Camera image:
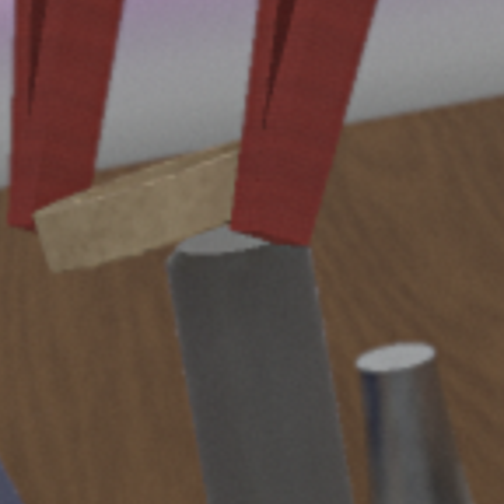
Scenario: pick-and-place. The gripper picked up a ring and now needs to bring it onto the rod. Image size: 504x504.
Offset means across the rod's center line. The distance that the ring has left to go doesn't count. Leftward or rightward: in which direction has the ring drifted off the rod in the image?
Leftward
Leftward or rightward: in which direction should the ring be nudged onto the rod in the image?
Rightward
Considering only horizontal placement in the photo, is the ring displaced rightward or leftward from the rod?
It's displaced leftward.
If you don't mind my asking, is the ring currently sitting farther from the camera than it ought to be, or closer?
closer
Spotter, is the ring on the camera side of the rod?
Yes
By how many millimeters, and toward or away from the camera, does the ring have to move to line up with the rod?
9.0 mm away from the camera.
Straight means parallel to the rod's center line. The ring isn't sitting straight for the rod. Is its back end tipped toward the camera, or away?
Away
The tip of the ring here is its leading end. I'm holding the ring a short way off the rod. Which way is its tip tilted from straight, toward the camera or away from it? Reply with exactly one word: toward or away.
toward
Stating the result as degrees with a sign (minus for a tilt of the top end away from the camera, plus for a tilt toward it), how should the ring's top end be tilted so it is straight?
+8°
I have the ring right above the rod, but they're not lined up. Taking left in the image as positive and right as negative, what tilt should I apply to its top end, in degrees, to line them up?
-8°
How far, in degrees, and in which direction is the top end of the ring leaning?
8° to the left
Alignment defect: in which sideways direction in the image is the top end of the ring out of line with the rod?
Left
